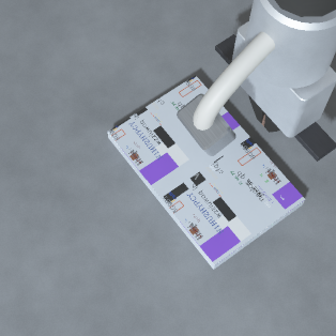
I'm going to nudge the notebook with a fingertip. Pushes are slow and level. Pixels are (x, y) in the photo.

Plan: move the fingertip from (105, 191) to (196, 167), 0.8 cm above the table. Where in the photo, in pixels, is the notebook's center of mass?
(204, 167)

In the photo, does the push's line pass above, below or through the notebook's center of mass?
Through it

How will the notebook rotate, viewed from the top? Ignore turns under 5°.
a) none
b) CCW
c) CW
a
